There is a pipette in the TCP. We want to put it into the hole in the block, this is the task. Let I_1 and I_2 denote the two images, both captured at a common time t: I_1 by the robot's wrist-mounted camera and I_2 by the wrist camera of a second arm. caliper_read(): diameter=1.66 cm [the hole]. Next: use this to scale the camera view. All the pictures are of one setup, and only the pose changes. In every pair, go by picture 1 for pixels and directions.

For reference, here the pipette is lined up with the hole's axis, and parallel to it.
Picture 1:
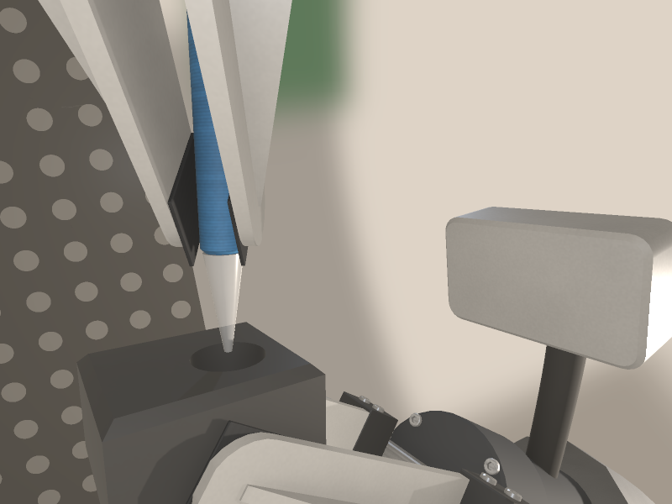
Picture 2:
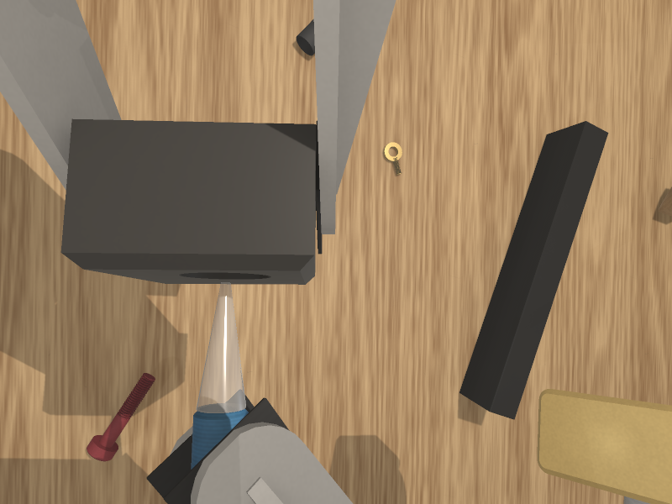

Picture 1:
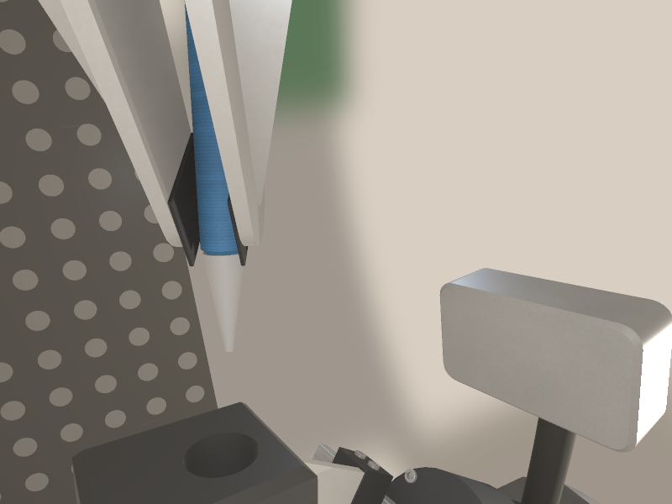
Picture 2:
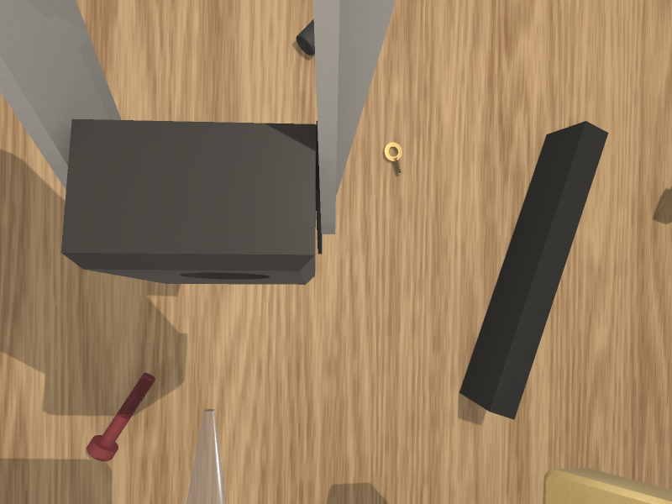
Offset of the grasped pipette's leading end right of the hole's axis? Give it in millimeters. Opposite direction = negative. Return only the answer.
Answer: 2.7
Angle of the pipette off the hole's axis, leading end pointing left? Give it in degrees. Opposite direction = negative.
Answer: 0
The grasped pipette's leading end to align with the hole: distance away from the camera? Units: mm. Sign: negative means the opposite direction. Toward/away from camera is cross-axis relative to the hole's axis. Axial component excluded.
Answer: -2.4
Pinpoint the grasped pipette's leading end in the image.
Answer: (229, 350)

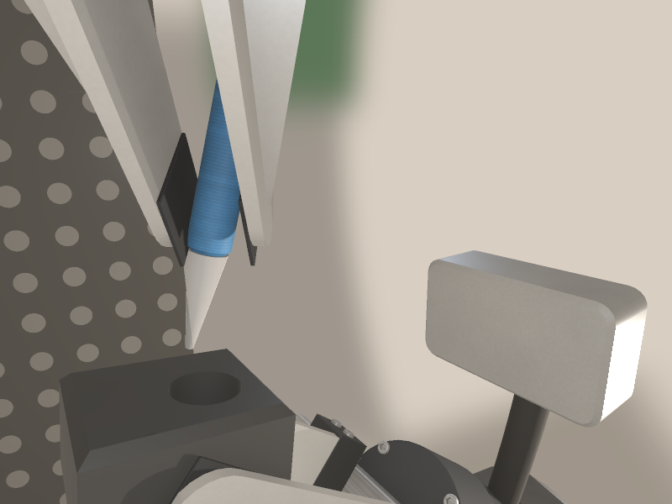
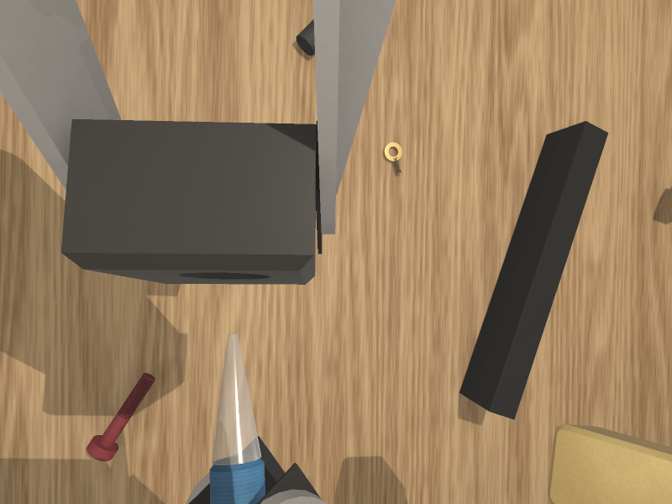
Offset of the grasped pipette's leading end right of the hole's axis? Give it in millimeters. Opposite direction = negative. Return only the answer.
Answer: -3.9
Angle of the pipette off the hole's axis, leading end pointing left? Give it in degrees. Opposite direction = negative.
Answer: 8
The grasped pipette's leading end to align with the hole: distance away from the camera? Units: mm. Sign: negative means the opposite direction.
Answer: 2.2
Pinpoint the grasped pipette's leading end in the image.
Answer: (189, 347)

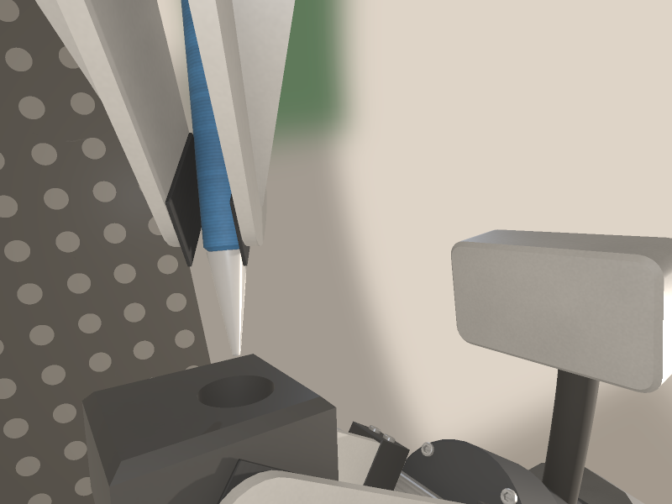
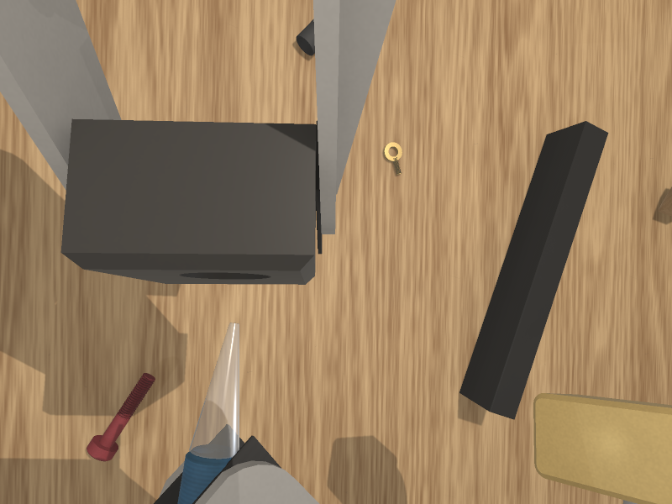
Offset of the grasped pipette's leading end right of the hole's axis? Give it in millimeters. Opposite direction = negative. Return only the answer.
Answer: 0.4
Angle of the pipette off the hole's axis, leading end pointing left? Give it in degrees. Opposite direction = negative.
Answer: -2
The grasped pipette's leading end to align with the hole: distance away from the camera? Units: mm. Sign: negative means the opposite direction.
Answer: 1.7
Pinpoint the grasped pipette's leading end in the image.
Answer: (236, 354)

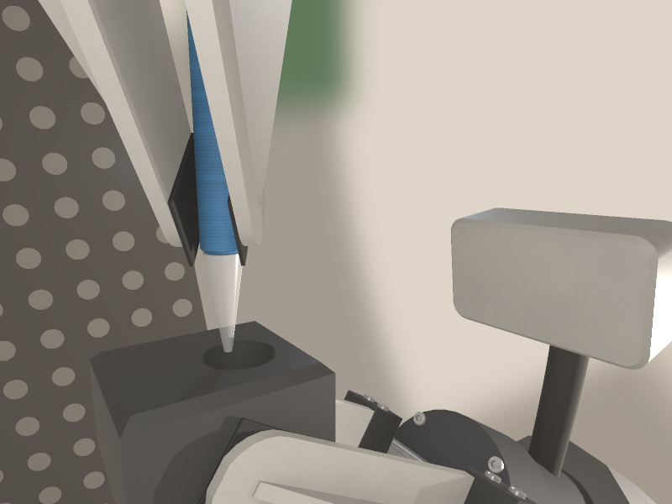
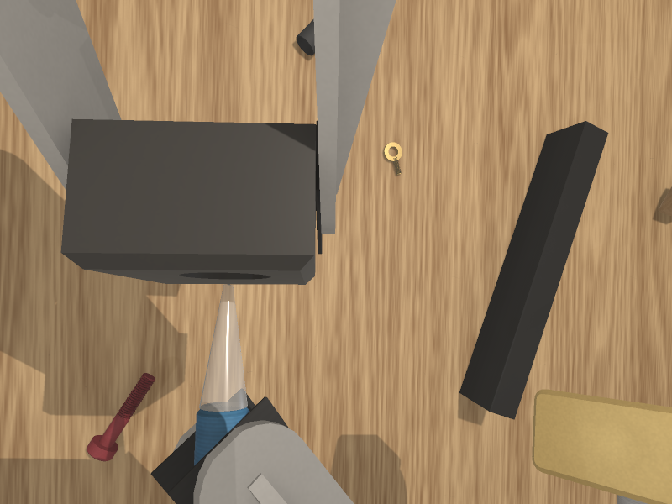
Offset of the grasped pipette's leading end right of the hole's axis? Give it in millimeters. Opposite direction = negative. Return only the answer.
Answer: -2.4
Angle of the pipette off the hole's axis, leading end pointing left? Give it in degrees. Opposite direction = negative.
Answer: 0
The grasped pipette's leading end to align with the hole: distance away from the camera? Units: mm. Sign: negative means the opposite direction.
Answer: 0.9
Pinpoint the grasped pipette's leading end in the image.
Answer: (228, 350)

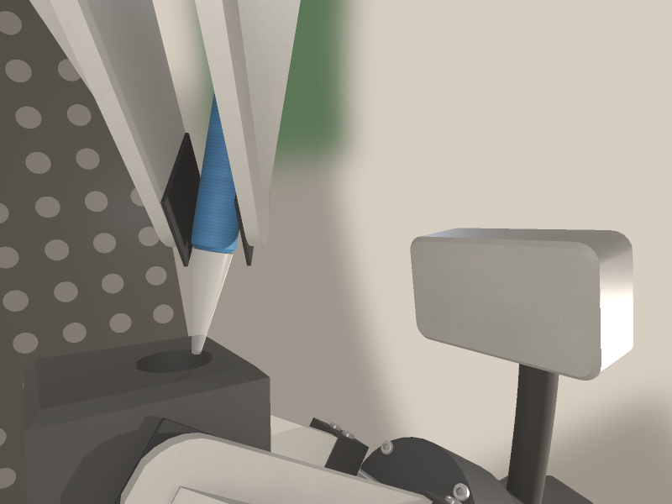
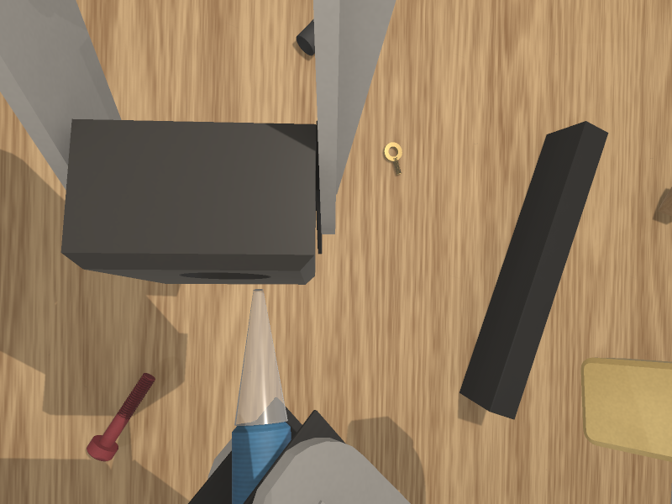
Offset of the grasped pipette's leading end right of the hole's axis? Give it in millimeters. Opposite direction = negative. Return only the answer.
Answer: 4.4
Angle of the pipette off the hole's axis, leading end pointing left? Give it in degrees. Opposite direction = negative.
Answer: 10
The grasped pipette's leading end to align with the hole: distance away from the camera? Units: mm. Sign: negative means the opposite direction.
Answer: 5.3
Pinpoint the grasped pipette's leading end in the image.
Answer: (196, 353)
